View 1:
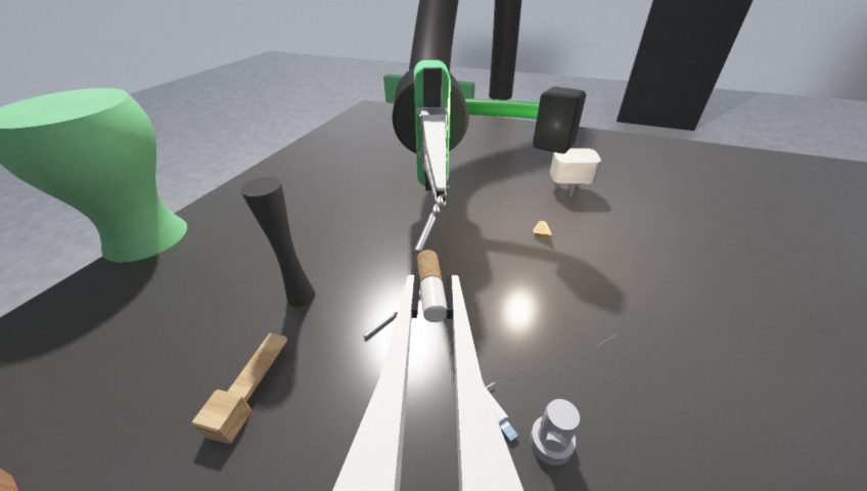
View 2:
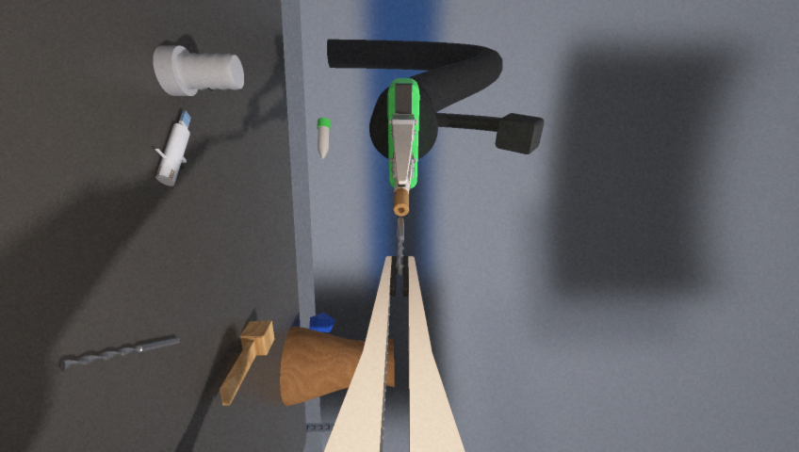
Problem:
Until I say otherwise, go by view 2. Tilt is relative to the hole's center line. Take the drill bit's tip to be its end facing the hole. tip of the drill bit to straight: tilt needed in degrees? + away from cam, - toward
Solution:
-19°
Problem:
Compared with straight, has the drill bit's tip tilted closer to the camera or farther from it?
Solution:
Farther from the camera.
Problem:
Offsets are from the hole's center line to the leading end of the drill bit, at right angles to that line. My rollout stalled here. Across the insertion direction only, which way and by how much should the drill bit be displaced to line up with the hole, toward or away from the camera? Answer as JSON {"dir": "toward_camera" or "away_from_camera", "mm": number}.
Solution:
{"dir": "toward_camera", "mm": 4.0}
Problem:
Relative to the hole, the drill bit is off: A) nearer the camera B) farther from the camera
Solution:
B
